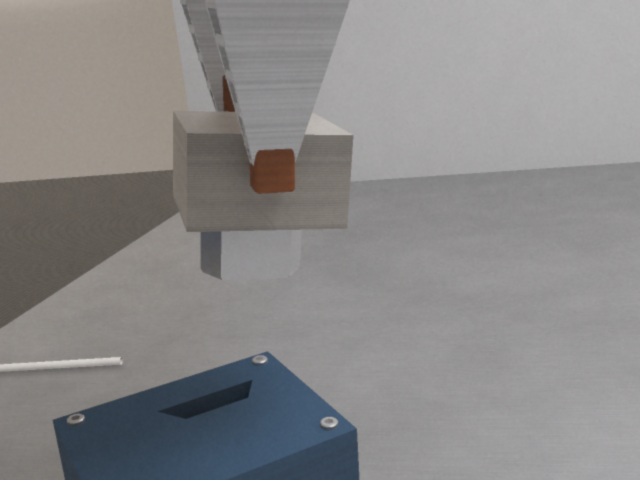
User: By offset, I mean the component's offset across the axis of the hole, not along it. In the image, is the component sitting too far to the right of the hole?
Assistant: Yes
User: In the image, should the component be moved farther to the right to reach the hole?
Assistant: No
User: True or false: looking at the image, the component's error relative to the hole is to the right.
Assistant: True
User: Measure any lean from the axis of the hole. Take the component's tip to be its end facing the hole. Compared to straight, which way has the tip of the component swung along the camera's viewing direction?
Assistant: Toward the camera
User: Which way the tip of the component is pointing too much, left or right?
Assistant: It points too much to the left.
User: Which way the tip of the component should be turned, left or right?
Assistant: It should be turned to the right.
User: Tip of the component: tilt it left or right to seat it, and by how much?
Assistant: Right by 7°
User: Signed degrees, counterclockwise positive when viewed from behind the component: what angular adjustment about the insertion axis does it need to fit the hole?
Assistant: +15
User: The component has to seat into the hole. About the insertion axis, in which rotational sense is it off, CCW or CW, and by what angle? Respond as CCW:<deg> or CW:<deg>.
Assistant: CW:15
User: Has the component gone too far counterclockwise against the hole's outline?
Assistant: No
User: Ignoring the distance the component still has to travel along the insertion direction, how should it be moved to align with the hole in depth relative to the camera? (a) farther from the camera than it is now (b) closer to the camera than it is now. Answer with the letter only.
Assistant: a
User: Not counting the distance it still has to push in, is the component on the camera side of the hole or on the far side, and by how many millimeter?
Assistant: On the camera side, 7.8 mm.
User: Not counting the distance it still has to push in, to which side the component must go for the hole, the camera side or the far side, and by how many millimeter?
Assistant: To the far side, 7.8 mm.
